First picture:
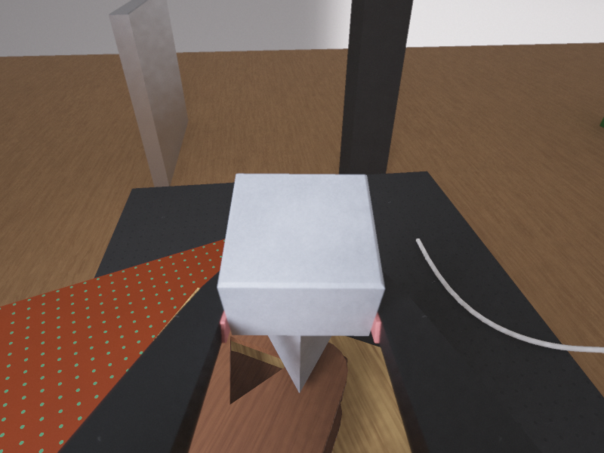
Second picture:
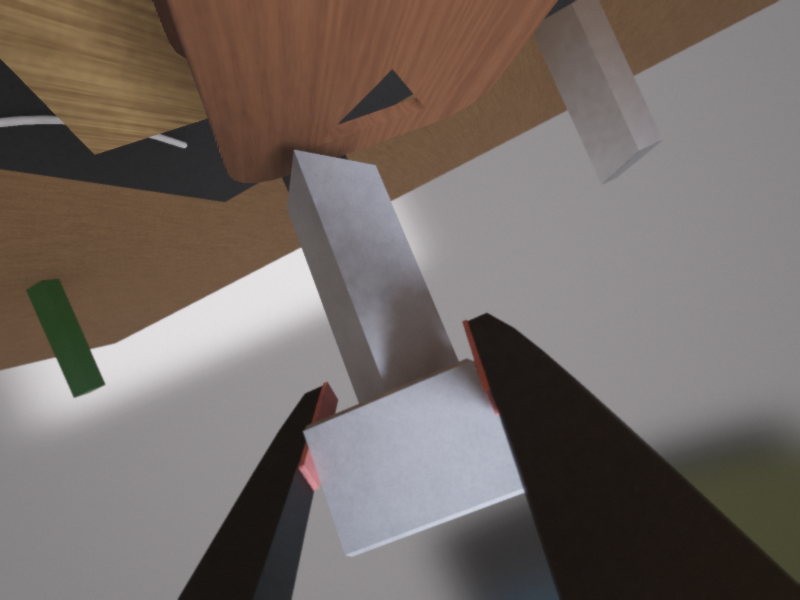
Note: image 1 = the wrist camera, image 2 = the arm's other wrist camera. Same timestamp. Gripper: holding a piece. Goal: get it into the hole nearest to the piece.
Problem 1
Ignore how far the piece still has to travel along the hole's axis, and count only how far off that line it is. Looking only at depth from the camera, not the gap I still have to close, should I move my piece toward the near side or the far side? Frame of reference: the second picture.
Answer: Toward the near side.

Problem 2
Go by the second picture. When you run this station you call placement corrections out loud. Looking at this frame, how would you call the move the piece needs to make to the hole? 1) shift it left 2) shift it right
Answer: 2

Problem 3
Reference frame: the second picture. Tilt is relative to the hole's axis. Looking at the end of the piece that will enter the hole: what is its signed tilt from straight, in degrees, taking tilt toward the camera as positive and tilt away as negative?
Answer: -12°

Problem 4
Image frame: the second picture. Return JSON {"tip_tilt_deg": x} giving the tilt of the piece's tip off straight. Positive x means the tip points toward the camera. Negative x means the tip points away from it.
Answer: {"tip_tilt_deg": -12}

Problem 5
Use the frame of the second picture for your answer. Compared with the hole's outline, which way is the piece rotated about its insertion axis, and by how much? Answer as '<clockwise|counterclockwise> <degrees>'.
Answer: counterclockwise 22

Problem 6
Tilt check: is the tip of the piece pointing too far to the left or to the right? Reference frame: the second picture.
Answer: right

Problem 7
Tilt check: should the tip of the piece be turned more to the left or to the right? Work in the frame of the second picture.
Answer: left

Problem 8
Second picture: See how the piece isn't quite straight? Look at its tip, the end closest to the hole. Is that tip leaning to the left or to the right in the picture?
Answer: Right
